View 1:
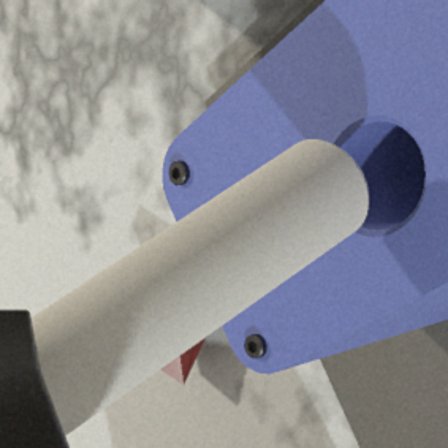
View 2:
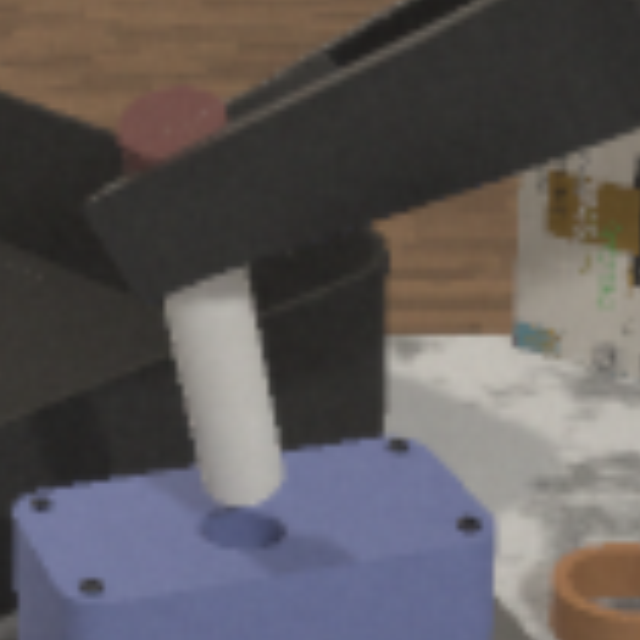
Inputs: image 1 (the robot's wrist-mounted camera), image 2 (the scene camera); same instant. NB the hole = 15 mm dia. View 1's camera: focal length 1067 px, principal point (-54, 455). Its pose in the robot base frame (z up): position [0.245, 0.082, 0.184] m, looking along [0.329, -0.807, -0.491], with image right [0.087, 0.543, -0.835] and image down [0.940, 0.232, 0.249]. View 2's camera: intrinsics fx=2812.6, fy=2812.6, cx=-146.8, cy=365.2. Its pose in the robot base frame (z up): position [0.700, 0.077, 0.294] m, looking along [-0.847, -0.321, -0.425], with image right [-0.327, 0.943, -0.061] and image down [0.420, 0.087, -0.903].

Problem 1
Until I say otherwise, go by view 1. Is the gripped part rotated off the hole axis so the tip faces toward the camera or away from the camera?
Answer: Toward
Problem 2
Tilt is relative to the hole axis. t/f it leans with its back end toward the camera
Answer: false
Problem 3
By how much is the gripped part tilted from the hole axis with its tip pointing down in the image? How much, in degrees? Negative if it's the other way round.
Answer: -19
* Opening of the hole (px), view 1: (373, 177)
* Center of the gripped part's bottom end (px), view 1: (329, 185)
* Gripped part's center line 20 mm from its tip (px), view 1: (225, 256)
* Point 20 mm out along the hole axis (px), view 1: (276, 195)
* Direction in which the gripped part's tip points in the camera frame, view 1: [0.79, -0.54, 0.30]
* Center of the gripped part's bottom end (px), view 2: (244, 480)
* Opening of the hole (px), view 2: (244, 527)
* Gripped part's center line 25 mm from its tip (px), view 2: (223, 380)
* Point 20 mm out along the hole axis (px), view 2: (243, 427)
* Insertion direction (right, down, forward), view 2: [0.06, 0.90, 0.42]
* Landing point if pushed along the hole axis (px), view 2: (244, 527)
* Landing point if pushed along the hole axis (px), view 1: (373, 176)
